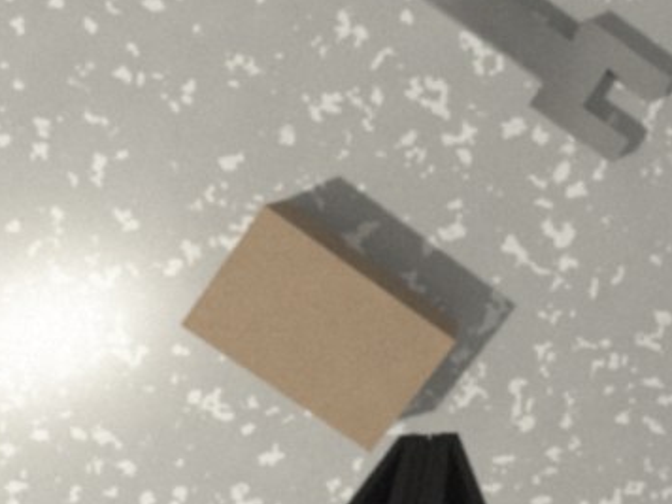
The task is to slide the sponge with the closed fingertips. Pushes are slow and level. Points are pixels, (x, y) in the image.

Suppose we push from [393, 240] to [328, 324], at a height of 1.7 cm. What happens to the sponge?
It slides along with almost no turn.
